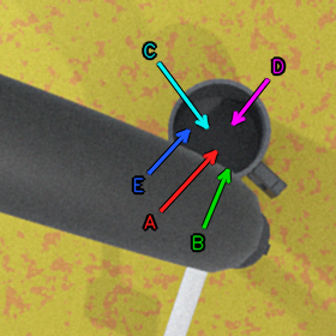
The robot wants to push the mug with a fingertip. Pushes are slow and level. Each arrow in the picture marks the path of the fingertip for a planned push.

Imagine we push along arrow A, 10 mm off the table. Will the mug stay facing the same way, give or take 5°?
Yes.
